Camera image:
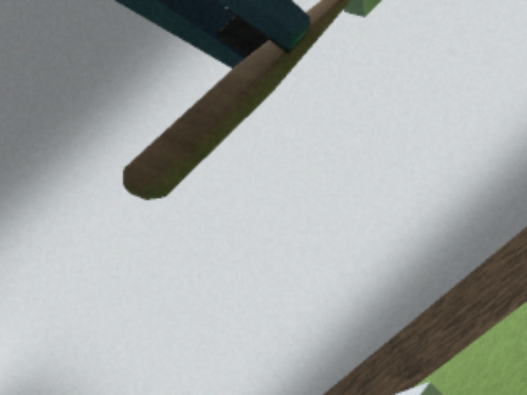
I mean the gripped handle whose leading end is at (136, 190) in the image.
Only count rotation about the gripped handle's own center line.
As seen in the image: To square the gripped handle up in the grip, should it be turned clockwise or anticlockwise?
Clockwise
